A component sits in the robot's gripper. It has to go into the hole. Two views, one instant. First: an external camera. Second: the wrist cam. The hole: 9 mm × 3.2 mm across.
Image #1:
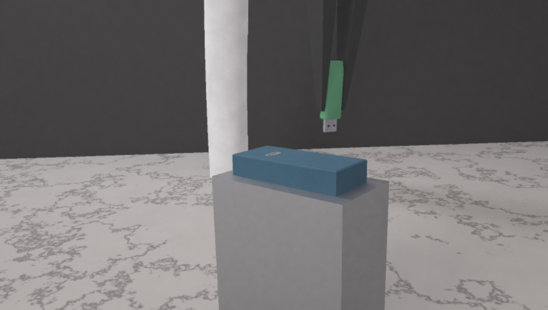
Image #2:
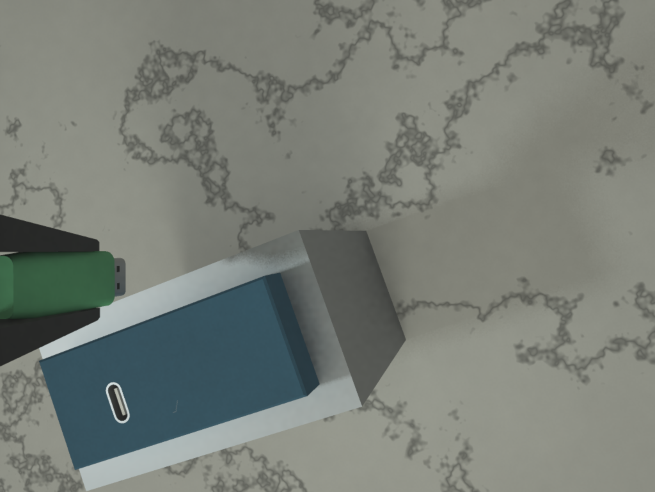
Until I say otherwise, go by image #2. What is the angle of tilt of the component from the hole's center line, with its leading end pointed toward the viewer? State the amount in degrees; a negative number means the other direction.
-3
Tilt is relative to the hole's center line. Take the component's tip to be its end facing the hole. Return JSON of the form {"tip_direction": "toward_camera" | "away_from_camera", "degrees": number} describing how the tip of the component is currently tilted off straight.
{"tip_direction": "away_from_camera", "degrees": 3}
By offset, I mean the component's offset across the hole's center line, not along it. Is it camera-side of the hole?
Yes.
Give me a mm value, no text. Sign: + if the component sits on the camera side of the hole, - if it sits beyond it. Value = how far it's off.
16
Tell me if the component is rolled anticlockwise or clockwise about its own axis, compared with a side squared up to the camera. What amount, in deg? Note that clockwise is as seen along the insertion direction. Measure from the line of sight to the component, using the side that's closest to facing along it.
Clockwise, 5°
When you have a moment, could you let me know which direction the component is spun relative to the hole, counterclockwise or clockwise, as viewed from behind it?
Clockwise
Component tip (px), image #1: x=329, y=131
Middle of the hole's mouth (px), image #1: x=273, y=153
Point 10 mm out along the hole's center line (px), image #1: x=272, y=134
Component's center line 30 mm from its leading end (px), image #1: x=332, y=74
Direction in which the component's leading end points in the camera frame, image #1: [-0.02, 0.97, 0.24]
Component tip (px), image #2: x=121, y=276
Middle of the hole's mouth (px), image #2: x=117, y=402
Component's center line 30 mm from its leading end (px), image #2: x=29, y=284
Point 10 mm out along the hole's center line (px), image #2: x=92, y=414
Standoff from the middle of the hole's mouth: 10 mm
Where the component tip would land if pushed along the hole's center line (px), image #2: x=144, y=273
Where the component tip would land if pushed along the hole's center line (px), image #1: x=329, y=149
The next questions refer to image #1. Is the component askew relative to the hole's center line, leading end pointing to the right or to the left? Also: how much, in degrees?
Left, 3°
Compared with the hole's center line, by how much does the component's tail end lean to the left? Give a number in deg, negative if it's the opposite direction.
-3
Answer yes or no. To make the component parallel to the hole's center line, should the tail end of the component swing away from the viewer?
Yes
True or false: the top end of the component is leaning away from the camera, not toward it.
False
